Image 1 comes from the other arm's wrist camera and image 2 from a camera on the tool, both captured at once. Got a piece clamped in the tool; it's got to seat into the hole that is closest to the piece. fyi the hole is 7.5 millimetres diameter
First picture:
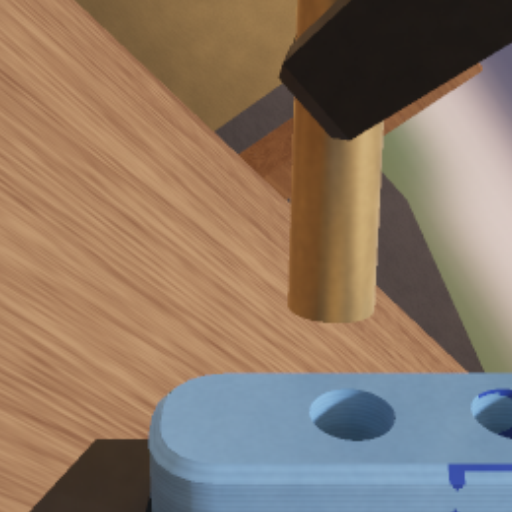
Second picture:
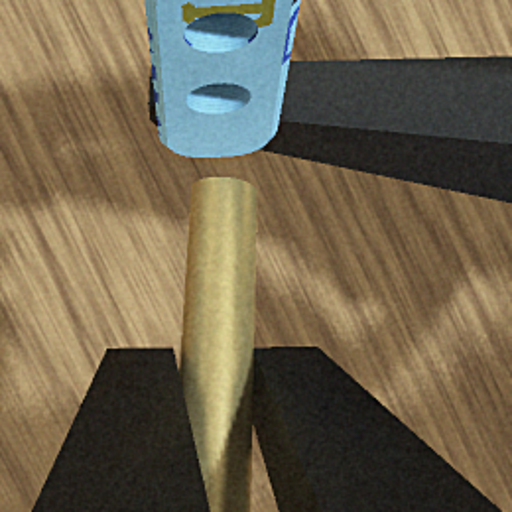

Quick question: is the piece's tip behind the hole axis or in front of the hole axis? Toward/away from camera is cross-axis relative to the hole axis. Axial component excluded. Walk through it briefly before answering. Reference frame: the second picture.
The second picture: leading end at [223, 190], hole at [218, 98]
The first picture: leading end at [330, 306], hole at [352, 413]
Let g be the gap along the axis, d the offset away from the second picture's camera, and s the offset to the right in the second picture
s ≈ -0.3 mm
In the second picture it looks 10.2 mm out along the axis: 0.89 g + 0.46 d = 10.2
In the first picture it looks -2.2 mm across the axis (right is positive): -0.98 d + 0.2 s = -2.2
Solving: g = 10.3 mm, d = 2.2 mm
Answer: Behind
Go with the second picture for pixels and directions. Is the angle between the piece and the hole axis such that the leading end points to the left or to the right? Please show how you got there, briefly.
Leading end at [223, 190]
30 mm back along its center line: [211, 492]
If it were straight, that would be at [252, 495]
The difference has a component of 41.1 px to the left
At about 10.88 px/mm, that's 41.1 / 10.88 = 3.8 mm
Its tail end leans asin(3.8 / 30) = 7° that way, so its leading end points to the right
Answer: Right
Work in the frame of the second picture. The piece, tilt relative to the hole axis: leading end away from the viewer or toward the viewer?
Away
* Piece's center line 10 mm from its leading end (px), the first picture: [335, 191]
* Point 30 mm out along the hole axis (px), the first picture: [366, 80]
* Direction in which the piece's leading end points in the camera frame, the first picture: [-0.02, 0.98, 0.18]
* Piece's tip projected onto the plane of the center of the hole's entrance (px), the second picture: [216, 107]
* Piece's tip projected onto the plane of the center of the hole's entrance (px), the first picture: [327, 412]
